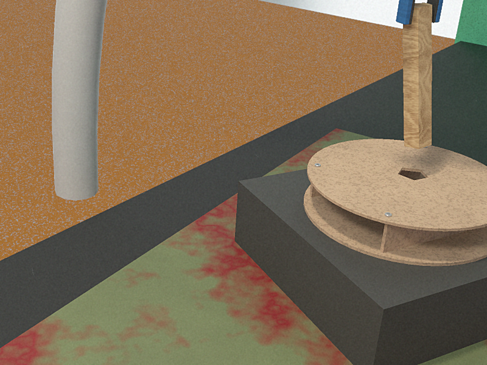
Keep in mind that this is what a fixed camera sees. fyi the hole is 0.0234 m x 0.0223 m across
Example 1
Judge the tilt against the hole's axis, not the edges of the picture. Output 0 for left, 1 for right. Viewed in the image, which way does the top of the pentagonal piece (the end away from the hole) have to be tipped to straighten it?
1
